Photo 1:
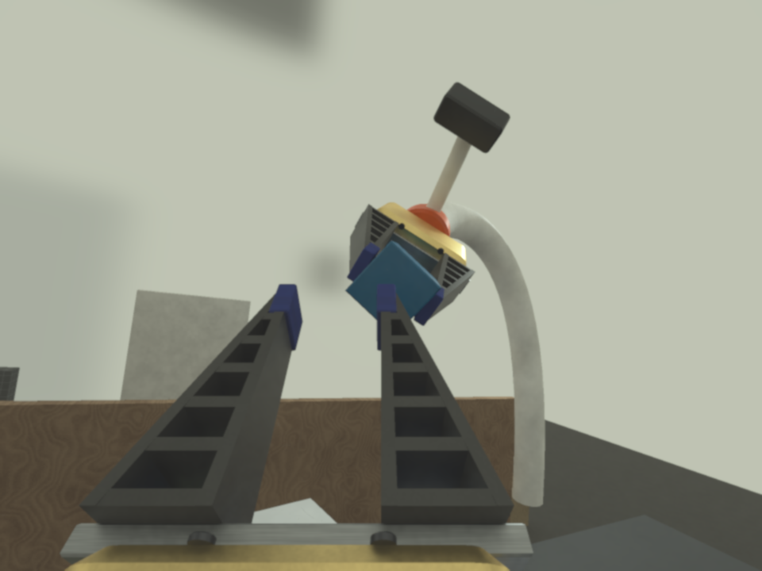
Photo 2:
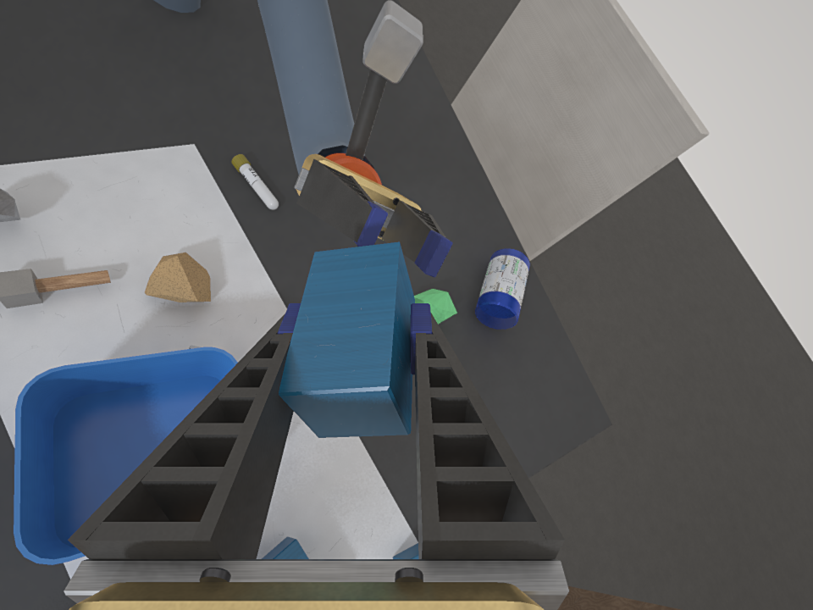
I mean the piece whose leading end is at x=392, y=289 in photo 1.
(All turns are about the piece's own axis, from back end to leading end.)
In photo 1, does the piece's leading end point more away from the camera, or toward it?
toward

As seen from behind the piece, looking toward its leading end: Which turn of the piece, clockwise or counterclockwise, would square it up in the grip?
clockwise
